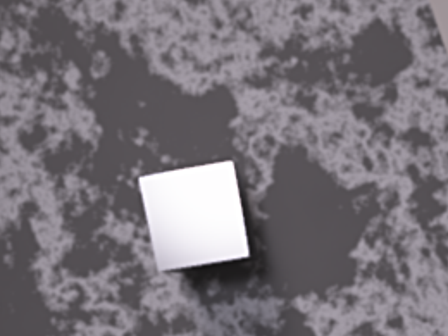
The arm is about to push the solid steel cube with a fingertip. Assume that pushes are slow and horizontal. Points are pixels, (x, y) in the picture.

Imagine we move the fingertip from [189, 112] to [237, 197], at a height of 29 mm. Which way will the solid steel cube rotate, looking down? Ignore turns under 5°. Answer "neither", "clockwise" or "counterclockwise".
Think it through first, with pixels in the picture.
In the picture, it goes mostly down.
The center of mass is at [203, 222]. Projected to the push's height, it's at [199, 219].
The push's line passes right of the center of mass.
Pushing down, right of the center of mass, turns it clockwise.
Answer: clockwise
